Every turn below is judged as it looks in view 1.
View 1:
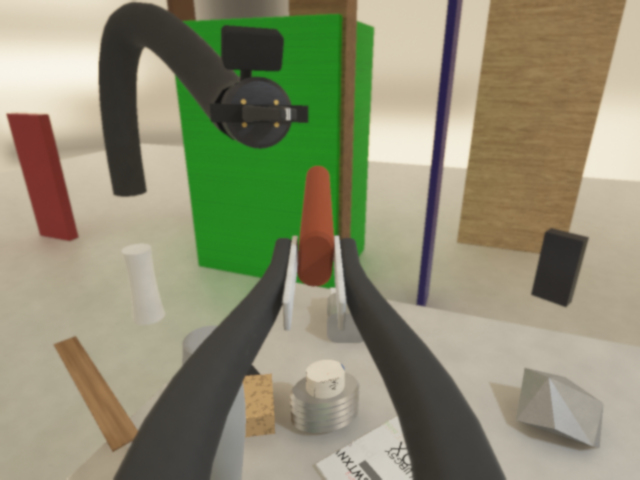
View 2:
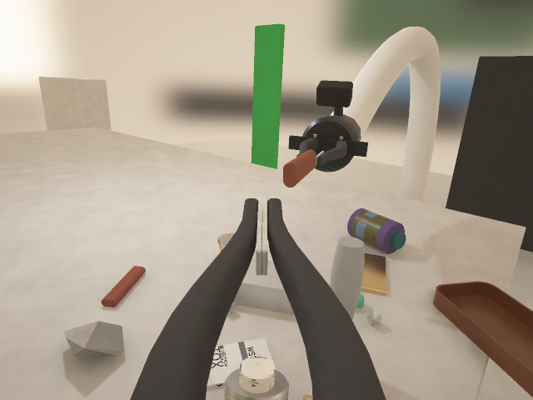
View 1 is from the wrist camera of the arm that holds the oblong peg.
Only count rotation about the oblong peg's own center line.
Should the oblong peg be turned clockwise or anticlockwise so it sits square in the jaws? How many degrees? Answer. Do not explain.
anticlockwise, 5°

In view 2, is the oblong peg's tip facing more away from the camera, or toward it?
toward
